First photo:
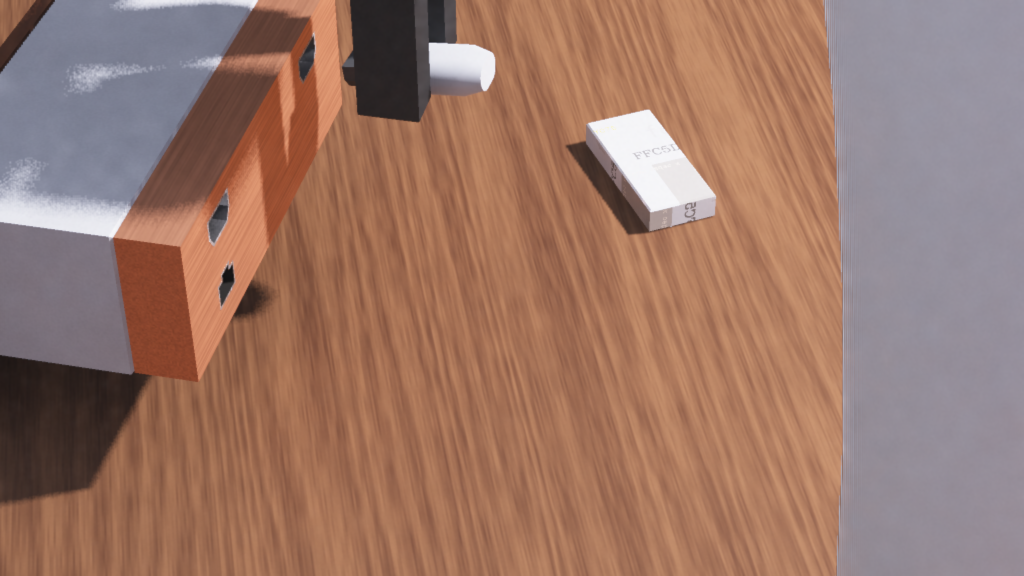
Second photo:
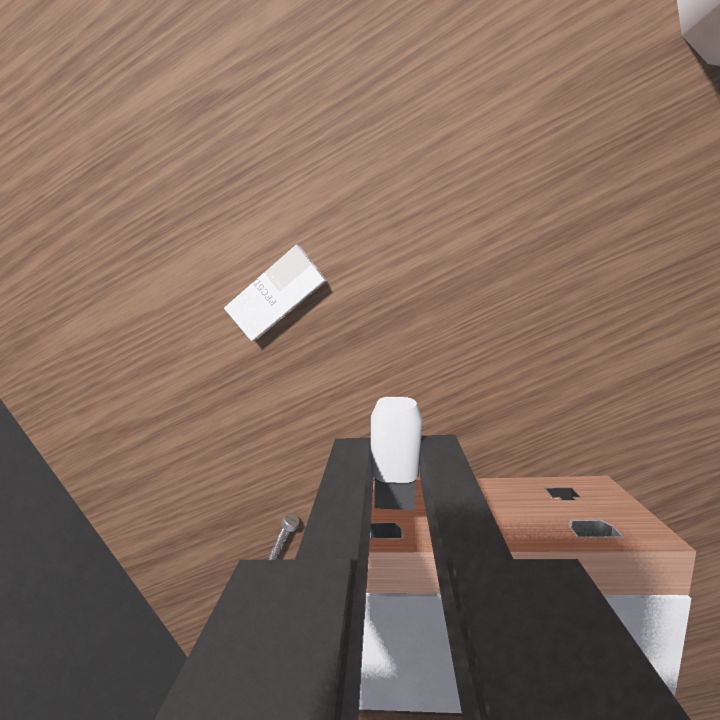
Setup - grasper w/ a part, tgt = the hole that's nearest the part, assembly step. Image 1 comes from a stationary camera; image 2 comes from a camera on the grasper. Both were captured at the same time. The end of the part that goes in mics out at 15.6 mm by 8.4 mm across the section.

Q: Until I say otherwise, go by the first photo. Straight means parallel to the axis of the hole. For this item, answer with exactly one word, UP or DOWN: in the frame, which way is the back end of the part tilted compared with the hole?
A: UP
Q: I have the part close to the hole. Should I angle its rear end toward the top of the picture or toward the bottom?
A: Bottom
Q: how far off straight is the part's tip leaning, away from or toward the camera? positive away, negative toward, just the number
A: +7°
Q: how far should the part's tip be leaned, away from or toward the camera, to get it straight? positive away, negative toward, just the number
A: -7°
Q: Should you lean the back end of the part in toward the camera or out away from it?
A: away
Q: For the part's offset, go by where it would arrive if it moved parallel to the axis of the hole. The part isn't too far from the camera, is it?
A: No, it isn't.
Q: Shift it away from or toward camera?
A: Away
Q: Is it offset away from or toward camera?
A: Toward
